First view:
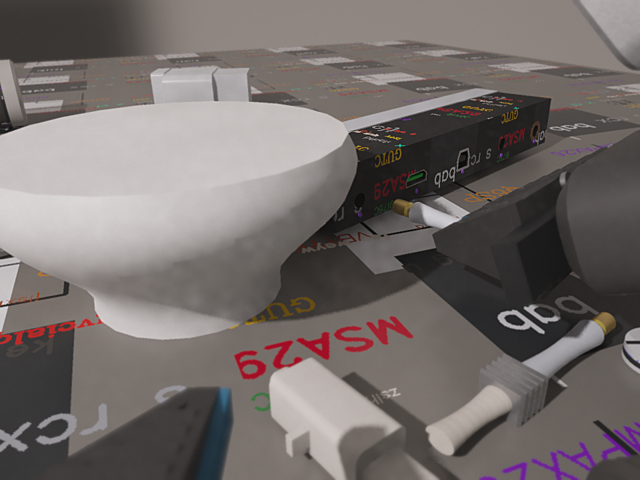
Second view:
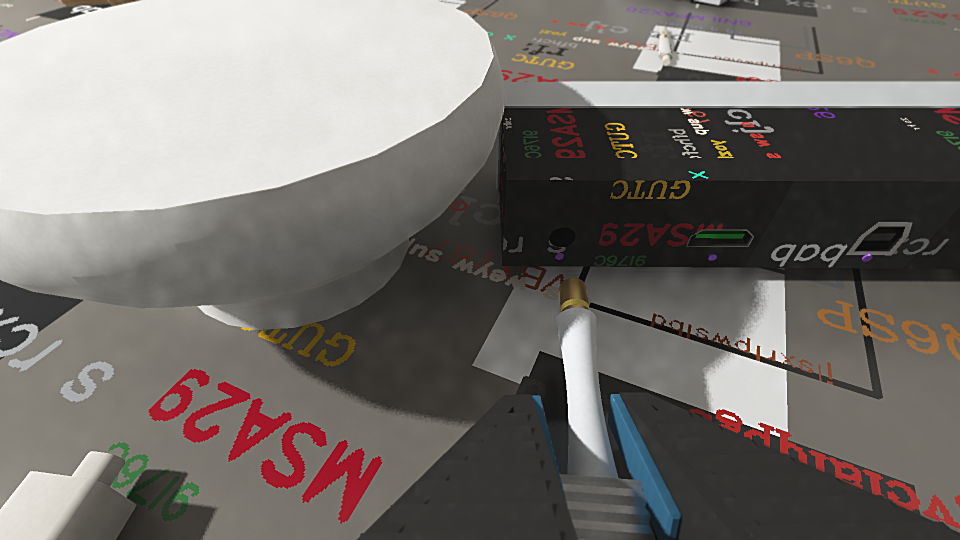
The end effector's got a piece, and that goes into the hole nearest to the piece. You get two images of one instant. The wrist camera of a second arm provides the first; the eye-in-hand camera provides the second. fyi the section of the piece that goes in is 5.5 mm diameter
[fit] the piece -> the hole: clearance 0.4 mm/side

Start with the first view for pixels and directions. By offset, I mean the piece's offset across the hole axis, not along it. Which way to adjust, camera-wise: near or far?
Far.
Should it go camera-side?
No.
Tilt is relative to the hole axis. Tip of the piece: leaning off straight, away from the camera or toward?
Away
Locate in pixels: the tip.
(396, 205)
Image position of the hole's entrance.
(359, 200)
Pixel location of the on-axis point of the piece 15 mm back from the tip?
(429, 216)
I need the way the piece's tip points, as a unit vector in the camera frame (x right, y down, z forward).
[-0.66, -0.30, 0.69]
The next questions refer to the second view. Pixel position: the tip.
(572, 286)
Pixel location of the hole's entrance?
(562, 237)
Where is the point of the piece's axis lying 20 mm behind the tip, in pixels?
(581, 369)
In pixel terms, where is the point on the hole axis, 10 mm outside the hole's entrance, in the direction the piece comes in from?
(567, 266)
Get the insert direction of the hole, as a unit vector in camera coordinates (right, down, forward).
[0.02, -0.71, 0.70]
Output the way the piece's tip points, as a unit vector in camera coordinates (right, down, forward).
[0.08, -0.70, 0.71]
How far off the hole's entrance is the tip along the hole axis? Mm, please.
19 mm
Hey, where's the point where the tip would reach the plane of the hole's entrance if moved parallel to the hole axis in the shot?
(561, 228)
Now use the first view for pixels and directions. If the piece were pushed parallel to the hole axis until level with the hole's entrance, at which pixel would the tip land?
(358, 194)
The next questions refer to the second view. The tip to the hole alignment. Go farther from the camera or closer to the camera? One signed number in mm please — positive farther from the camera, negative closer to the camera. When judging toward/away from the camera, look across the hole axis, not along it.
3
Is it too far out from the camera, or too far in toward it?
Too far in toward the camera, 3 mm.
